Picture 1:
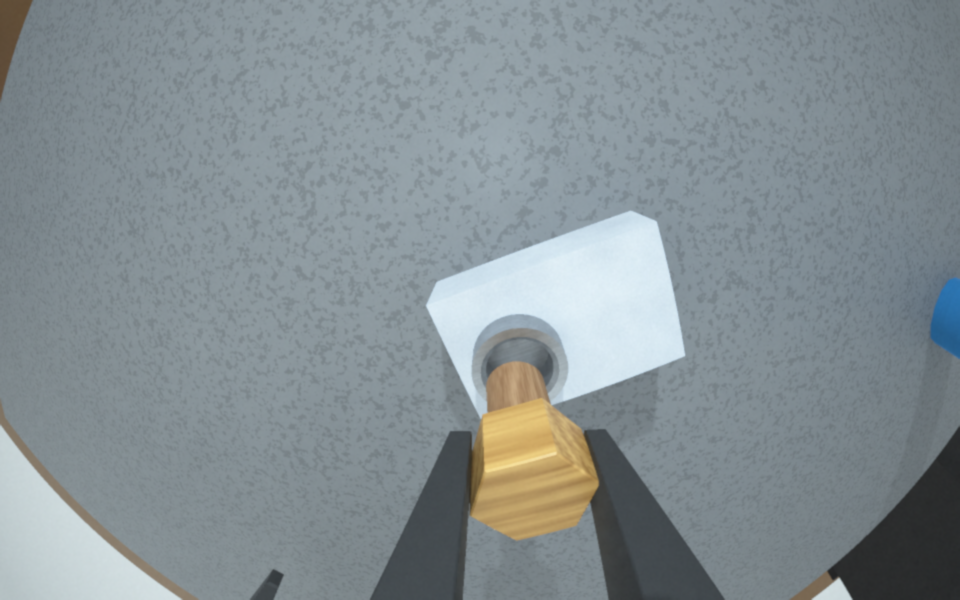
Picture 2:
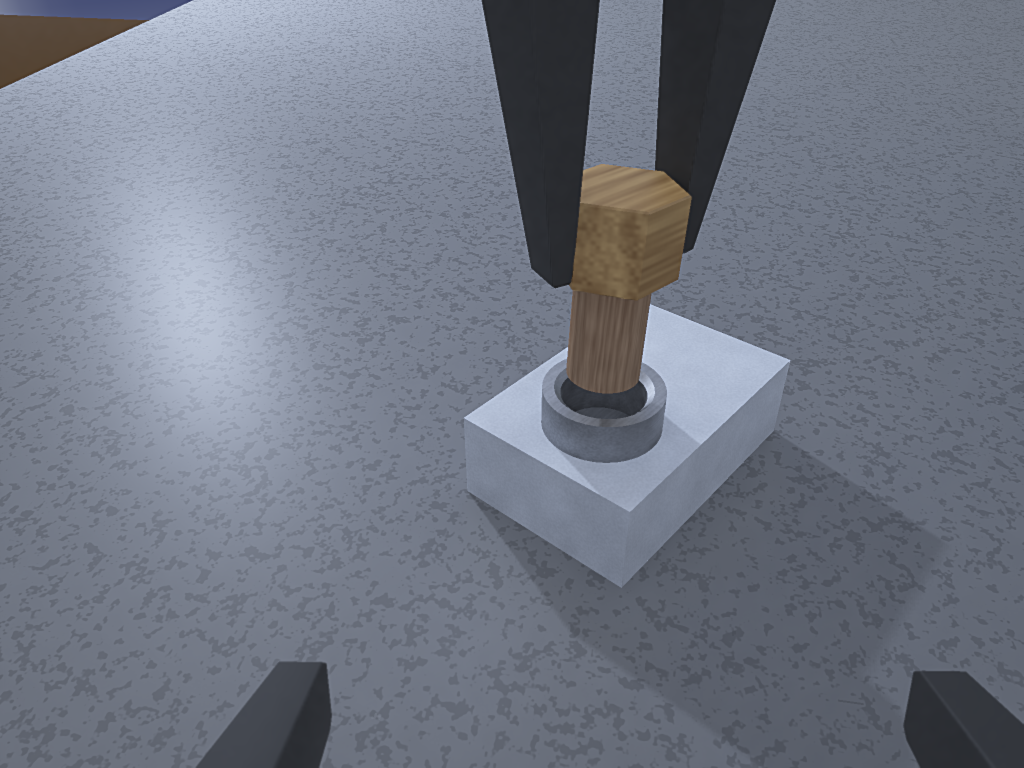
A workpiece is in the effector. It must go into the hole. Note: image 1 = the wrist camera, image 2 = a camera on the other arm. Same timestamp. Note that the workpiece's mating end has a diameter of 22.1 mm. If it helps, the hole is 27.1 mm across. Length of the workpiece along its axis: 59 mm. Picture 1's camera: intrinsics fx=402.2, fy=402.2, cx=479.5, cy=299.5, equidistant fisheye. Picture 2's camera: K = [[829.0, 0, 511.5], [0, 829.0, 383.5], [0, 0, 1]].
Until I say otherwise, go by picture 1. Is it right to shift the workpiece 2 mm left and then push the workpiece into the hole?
Not yet. That move goes the wrong way. Tilt the workpiece's rear end 3 degrees left, pivoting on its tip. Move the workpiece 2 mm right. Then guide it straight in.
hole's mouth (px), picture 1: [520, 372]
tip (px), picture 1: [515, 387]
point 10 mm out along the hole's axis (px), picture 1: [521, 385]
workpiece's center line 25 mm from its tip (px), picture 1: [522, 426]
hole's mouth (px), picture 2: [604, 387]
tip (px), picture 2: [602, 372]
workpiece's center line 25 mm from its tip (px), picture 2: [611, 299]
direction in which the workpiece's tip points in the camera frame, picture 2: [-0.03, 0.82, 0.57]
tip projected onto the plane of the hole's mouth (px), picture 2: [601, 393]
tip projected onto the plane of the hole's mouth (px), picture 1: [514, 376]
